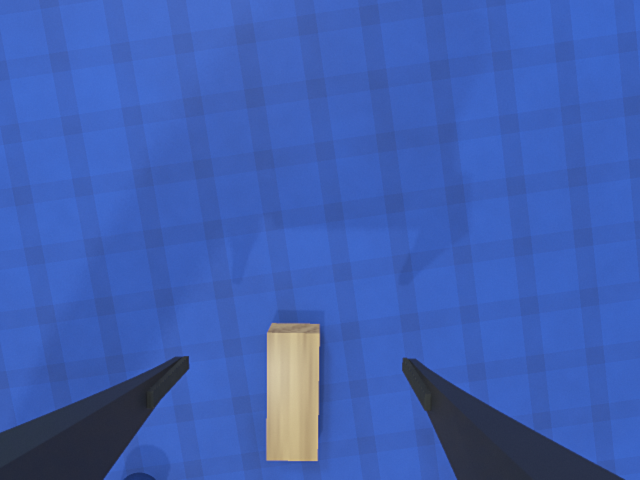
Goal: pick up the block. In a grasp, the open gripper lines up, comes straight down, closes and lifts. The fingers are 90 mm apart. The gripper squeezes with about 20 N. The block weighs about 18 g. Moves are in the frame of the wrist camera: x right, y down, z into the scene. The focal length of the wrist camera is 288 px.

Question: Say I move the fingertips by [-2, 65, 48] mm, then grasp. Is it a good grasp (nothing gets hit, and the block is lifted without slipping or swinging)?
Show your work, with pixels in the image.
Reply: Open fingertips: [222, 437] and [375, 438]
Their height above the table: 4 mm
Way in: clear.
The fingers overlap it by 11 mm from their tips.
Width at the pads: 27 mm
Once gripped, the pads press on it head-on.
Weight: about 18 g
Center of mass: [293, 389], 31 mm horizontally from the middle of where it's gripped
The pads can hold that.
Answer: Yes

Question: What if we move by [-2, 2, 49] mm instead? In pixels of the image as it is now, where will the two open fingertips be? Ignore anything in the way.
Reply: [222, 331] and [374, 332]

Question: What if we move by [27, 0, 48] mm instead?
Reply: [272, 327] and [424, 329]

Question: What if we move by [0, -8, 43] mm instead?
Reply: [223, 316] and [380, 317]

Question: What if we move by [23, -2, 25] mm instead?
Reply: [257, 337] and [433, 338]
